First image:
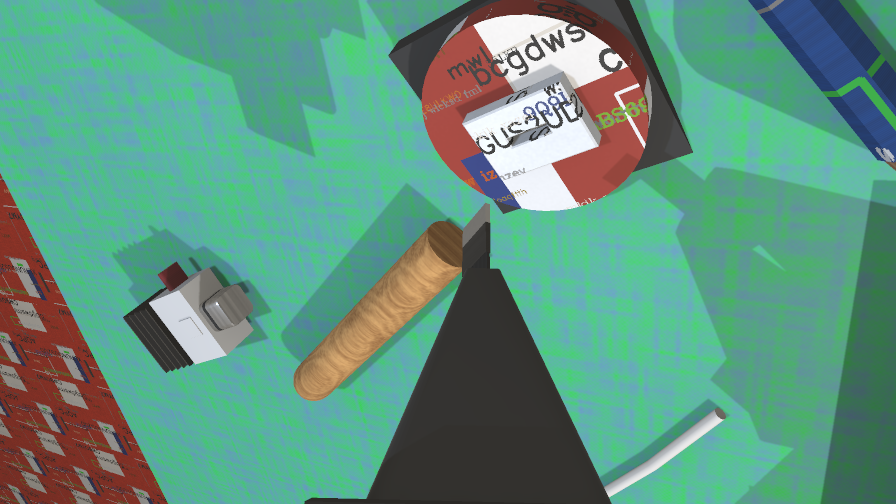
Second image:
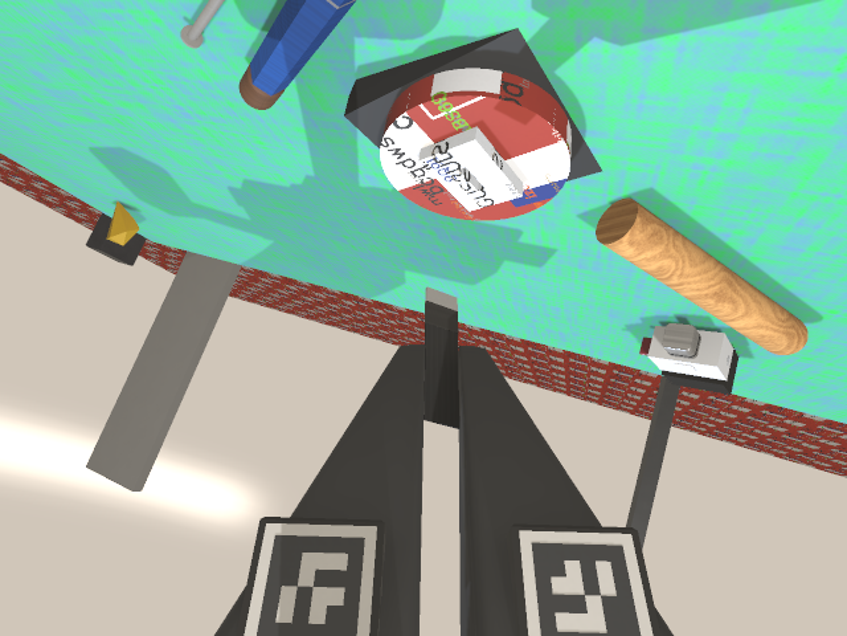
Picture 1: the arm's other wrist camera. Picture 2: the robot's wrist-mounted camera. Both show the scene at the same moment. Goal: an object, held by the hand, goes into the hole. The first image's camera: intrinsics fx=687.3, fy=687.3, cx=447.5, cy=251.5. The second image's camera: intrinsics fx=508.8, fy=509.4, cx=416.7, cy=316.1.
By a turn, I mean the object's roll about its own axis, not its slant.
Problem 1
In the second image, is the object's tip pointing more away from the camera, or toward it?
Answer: away
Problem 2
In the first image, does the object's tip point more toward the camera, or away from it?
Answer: away
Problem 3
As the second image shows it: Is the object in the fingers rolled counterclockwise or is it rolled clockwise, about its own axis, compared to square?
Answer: clockwise
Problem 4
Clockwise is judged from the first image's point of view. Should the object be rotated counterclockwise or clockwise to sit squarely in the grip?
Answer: counterclockwise
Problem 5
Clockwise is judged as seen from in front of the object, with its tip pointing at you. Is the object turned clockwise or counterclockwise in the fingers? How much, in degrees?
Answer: 28° counterclockwise
